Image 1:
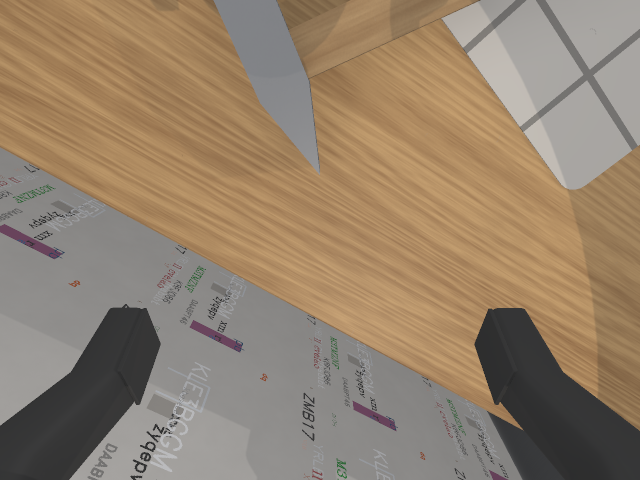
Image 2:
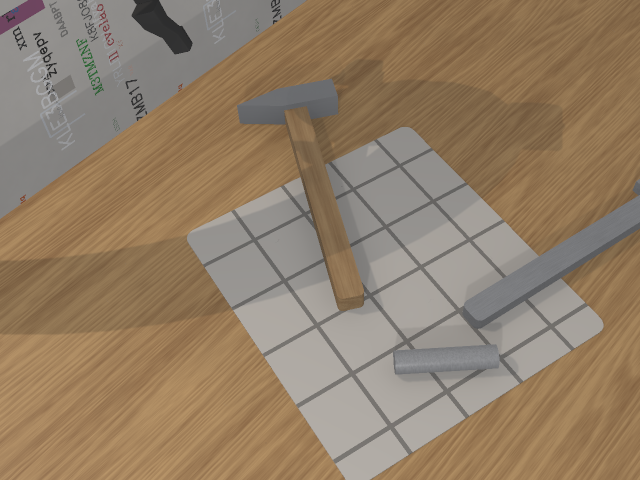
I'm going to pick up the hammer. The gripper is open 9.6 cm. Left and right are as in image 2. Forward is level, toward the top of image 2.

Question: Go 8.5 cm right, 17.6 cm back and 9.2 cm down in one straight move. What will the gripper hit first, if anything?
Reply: Nothing
